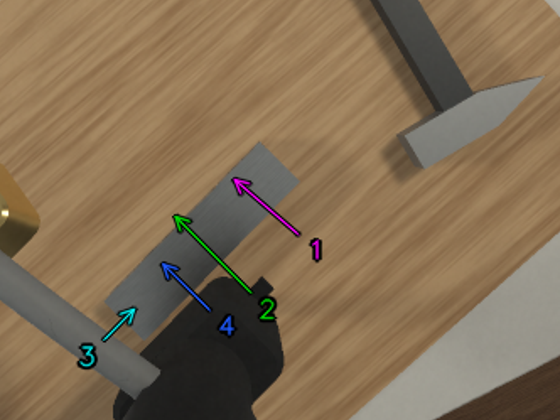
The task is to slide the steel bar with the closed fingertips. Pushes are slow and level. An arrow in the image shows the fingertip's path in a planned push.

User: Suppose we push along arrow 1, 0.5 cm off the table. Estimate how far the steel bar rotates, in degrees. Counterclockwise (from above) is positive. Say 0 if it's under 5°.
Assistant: 22
